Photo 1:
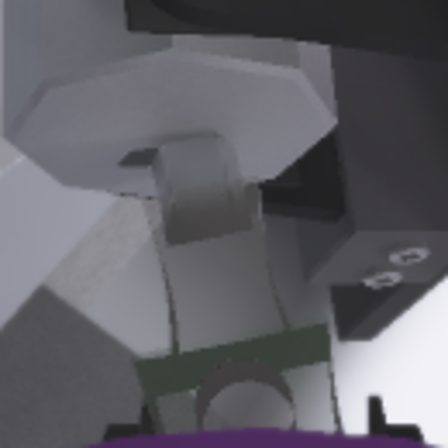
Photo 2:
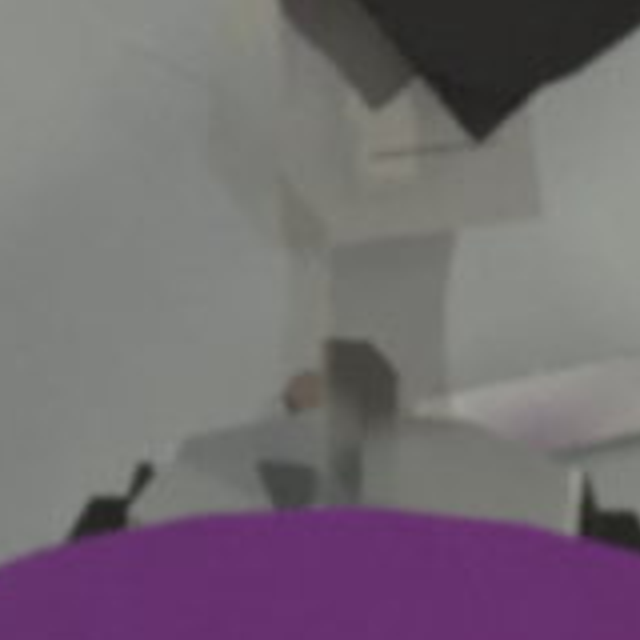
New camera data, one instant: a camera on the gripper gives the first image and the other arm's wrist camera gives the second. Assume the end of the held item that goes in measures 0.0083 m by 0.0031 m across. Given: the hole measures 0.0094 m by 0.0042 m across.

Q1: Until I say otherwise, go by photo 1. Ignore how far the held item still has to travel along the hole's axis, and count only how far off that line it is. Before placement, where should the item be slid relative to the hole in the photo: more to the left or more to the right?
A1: It should be slid more to the left.
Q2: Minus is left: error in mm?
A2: 3 mm
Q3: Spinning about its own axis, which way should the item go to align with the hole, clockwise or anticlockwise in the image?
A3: It should go clockwise.
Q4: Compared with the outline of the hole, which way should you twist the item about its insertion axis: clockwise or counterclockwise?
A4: Twist it clockwise.
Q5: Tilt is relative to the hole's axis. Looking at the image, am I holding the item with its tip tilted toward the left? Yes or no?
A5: Yes
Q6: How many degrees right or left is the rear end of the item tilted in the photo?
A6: 7.6° right.
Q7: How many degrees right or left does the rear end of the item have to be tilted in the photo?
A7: 7.6° left.
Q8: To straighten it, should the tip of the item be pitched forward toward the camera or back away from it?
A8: The tip should be pitched back away from the camera.
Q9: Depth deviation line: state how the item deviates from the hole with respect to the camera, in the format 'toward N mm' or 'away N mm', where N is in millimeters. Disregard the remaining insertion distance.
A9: toward 4 mm
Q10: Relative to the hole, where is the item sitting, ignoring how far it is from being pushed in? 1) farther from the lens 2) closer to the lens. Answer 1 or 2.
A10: 2
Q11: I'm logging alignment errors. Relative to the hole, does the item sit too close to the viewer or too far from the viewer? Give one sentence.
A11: It sits too close to the viewer.
